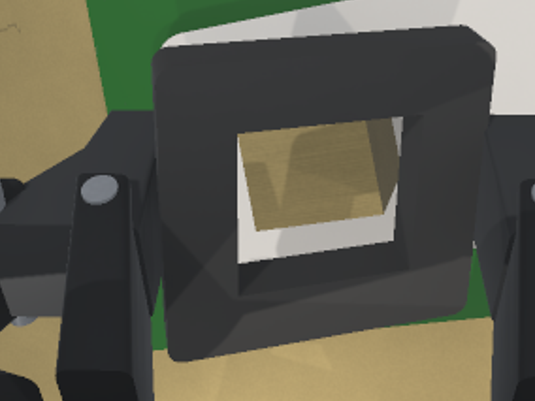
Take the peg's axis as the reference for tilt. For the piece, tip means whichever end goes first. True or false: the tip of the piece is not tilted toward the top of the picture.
False
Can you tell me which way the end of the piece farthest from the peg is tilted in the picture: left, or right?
Right
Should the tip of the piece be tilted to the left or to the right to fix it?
The tip should be tilted to the right.
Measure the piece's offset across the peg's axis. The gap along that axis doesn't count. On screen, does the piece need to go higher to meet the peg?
No
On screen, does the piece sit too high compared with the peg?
Yes
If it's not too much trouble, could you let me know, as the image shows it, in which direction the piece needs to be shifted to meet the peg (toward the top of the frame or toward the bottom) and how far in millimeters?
Toward the bottom of the frame, 3.4 mm
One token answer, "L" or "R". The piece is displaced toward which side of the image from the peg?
R
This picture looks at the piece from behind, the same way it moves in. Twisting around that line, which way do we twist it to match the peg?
Counterclockwise.
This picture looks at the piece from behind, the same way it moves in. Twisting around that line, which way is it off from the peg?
Clockwise.
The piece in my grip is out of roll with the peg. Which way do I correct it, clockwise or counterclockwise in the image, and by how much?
Counterclockwise, by 12°.
